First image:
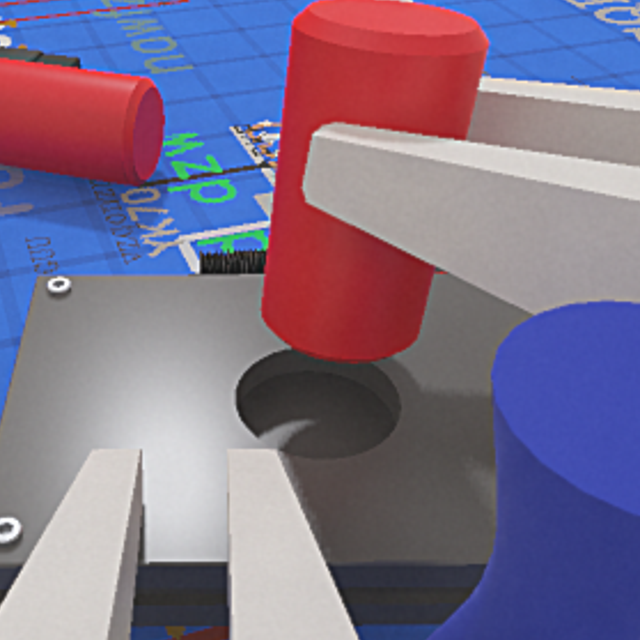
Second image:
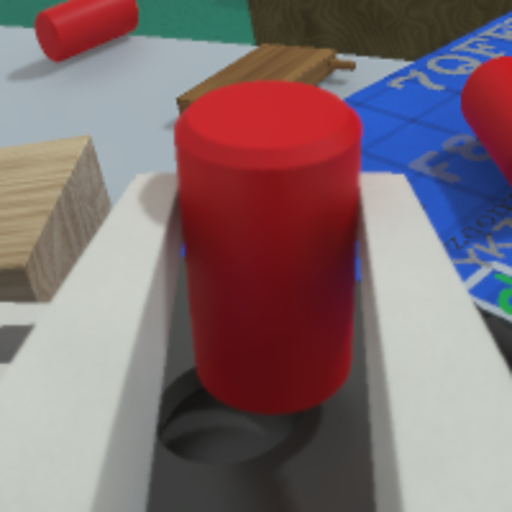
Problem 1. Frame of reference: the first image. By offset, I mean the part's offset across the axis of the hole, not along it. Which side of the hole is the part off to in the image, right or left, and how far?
Right, 2.1 mm

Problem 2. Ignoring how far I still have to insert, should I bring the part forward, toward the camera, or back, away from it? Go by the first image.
I should bring it forward.

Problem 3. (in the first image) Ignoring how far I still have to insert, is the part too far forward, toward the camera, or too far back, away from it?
It's too far back.

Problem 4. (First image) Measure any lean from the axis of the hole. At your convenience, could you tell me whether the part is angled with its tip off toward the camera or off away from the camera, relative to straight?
Toward

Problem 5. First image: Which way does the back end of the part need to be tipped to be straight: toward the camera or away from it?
The back end needs to be tipped toward the camera.

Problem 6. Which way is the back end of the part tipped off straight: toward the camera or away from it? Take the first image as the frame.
The back end is tipped away from the camera.

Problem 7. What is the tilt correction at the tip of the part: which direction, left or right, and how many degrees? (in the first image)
Right, 2.5°

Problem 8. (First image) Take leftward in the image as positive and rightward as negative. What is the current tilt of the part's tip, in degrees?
2.5°
